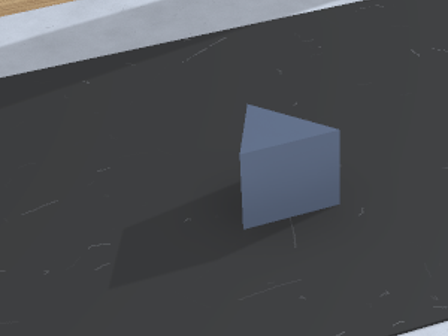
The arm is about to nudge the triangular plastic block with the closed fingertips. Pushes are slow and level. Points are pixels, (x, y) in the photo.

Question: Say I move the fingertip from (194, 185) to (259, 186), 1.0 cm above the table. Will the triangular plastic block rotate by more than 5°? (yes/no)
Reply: no

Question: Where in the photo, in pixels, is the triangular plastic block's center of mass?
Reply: (276, 166)

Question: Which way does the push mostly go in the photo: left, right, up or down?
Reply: right
